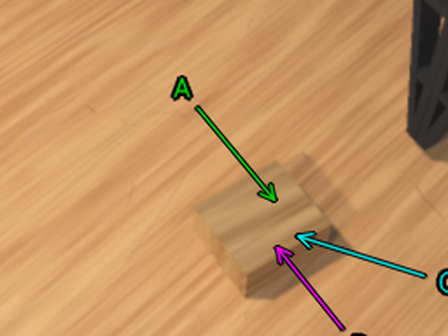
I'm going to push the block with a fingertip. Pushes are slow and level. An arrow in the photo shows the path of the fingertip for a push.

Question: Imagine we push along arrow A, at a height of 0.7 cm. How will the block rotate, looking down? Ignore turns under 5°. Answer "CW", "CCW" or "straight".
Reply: CW
